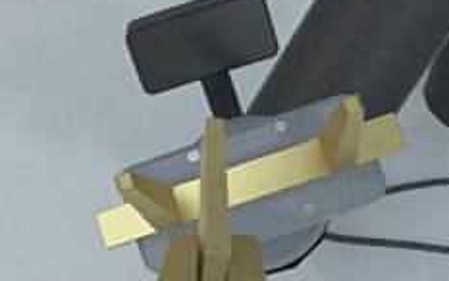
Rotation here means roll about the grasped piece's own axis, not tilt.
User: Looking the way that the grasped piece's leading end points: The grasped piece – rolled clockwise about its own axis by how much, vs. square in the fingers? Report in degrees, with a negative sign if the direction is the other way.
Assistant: 8
